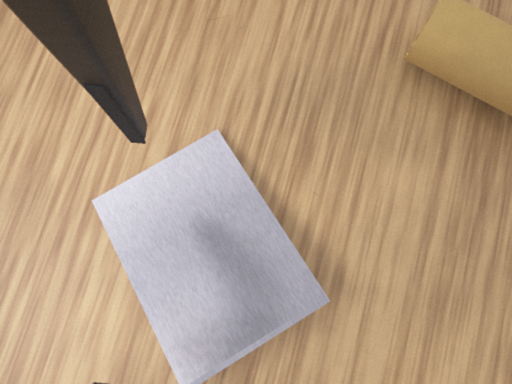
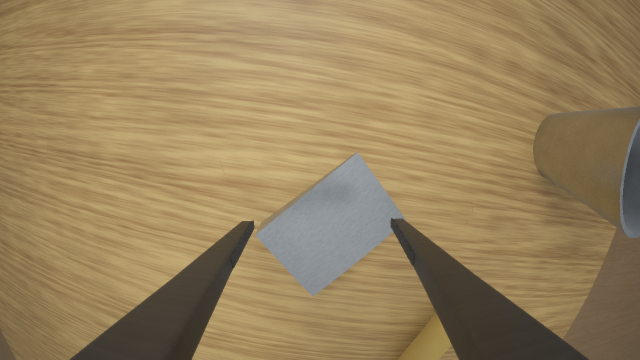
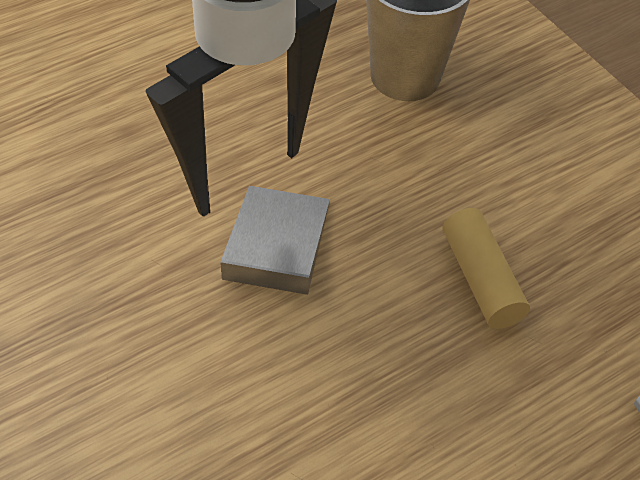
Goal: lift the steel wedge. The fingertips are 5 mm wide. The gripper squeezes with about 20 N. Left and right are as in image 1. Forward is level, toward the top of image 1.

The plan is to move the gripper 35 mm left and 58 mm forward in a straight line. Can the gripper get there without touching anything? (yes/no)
yes
